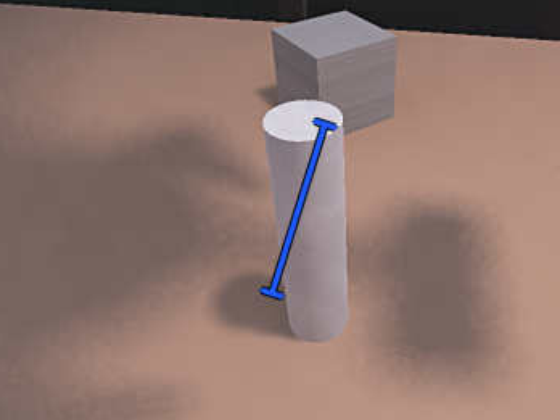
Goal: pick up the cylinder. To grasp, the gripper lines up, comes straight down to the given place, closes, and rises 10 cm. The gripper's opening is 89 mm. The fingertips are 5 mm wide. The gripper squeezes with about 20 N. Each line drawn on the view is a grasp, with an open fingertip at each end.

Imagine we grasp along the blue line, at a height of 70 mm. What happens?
It's held firmly, and lifts cleanly.
